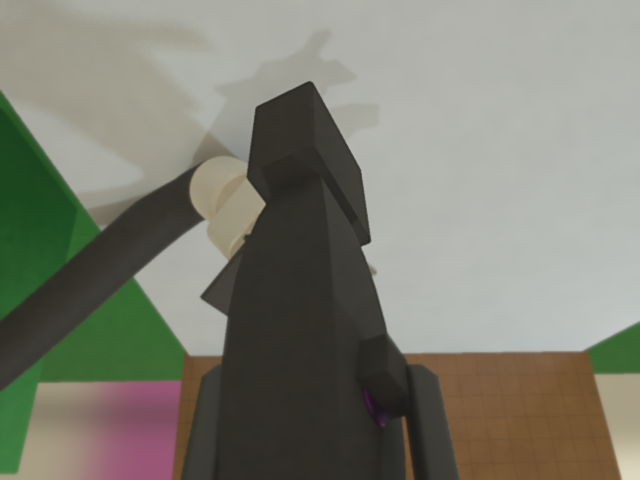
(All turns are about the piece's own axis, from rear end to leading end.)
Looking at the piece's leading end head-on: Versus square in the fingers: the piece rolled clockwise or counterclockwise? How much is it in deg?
Clockwise, 27°
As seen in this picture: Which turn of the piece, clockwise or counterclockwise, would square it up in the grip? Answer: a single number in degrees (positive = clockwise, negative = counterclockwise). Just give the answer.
27
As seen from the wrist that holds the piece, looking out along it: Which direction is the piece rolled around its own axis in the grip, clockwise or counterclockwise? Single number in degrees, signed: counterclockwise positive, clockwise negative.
27
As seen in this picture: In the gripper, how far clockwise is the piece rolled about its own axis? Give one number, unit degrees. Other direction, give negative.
-27
